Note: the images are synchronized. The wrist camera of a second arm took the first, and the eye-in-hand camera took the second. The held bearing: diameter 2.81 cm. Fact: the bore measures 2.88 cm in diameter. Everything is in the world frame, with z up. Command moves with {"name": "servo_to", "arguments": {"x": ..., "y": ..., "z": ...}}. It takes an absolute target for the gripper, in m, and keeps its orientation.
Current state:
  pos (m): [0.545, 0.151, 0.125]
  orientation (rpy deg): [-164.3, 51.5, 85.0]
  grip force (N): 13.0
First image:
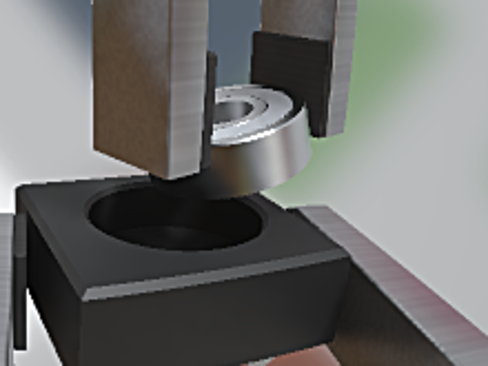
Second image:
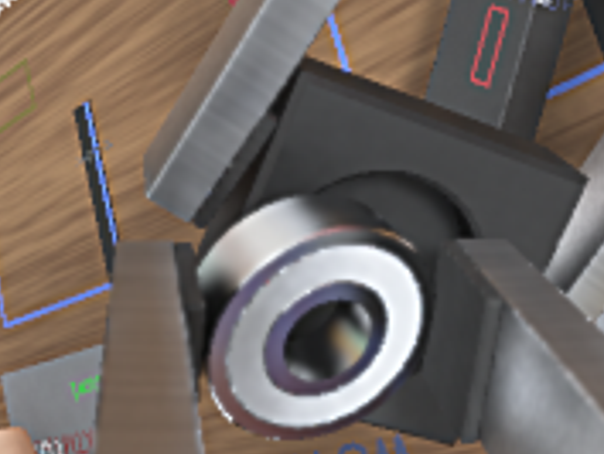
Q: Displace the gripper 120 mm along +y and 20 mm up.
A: {"name": "servo_to", "arguments": {"x": 0.545, "y": 0.271, "z": 0.145}}
